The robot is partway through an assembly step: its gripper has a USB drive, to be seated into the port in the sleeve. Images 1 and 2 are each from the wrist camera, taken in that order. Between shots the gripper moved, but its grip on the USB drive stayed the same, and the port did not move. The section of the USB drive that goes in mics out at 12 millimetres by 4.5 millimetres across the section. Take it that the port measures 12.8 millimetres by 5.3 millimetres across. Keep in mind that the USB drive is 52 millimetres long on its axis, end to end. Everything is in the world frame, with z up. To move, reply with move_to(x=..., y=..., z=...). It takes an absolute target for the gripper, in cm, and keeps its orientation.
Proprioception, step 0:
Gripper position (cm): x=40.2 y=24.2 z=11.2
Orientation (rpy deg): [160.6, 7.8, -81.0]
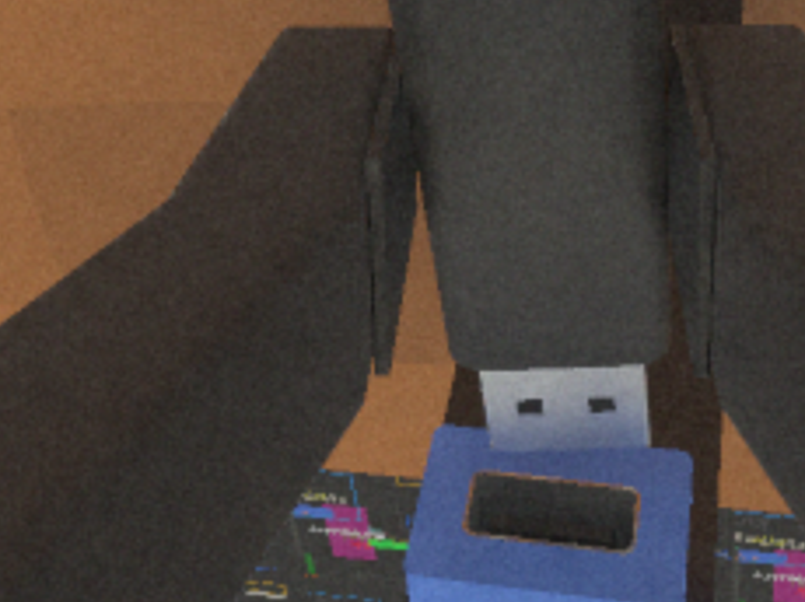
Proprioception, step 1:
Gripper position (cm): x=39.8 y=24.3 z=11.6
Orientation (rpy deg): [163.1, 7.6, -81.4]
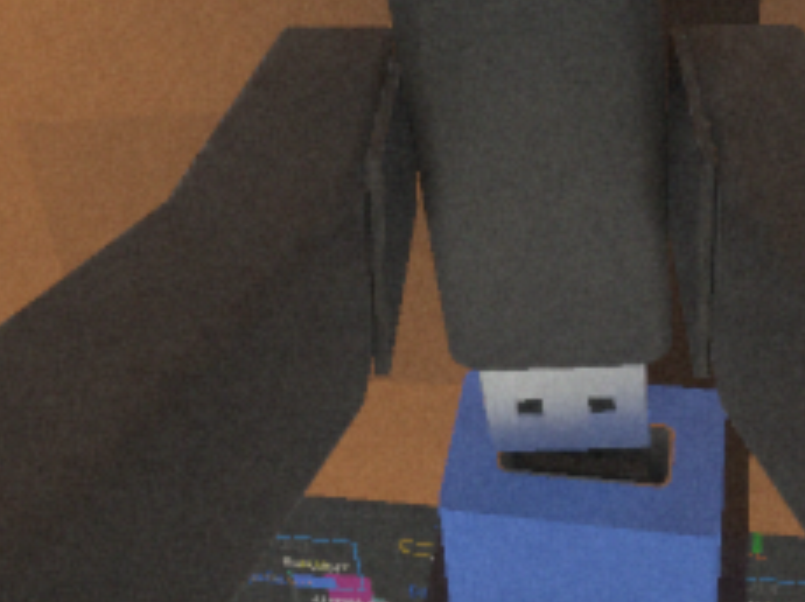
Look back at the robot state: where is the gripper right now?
x=39.8 y=24.3 z=11.6
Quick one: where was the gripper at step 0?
x=40.2 y=24.2 z=11.2
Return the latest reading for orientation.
[163.1, 7.6, -81.4]
